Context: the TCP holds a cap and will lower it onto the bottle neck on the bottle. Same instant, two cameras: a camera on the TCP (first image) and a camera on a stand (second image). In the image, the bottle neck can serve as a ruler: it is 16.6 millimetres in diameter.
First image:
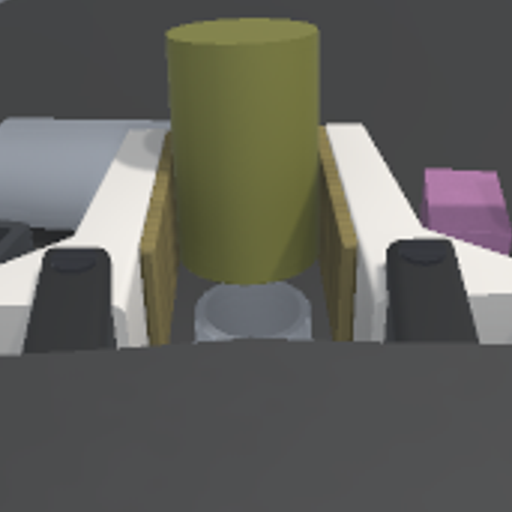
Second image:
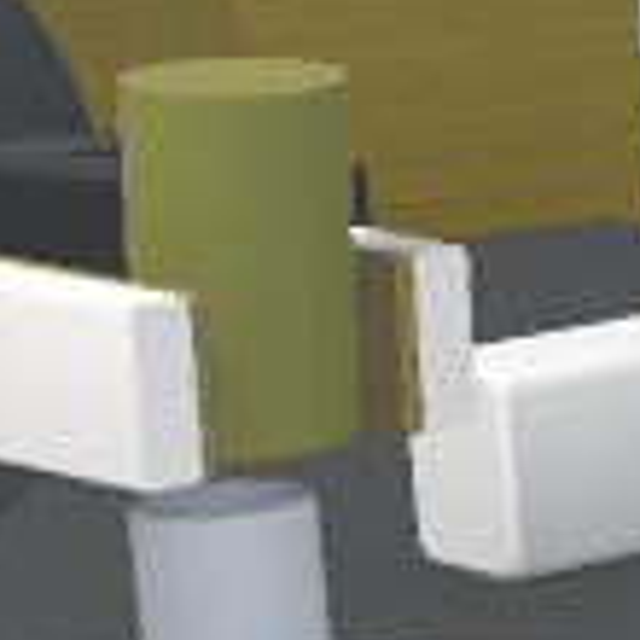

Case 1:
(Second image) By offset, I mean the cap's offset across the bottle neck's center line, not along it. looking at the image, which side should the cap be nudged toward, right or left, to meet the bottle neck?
left

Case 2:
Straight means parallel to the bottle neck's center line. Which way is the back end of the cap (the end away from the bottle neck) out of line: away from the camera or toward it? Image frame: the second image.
Toward it

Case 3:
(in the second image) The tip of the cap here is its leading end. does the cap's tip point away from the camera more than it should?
yes

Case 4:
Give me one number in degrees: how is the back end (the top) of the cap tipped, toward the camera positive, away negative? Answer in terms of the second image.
+4.9°

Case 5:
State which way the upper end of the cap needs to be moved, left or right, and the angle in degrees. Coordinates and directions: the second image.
Left, 3.5 degrees

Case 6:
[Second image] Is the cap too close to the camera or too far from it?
Too close

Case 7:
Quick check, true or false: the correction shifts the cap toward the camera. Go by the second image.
False

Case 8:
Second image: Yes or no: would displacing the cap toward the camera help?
No
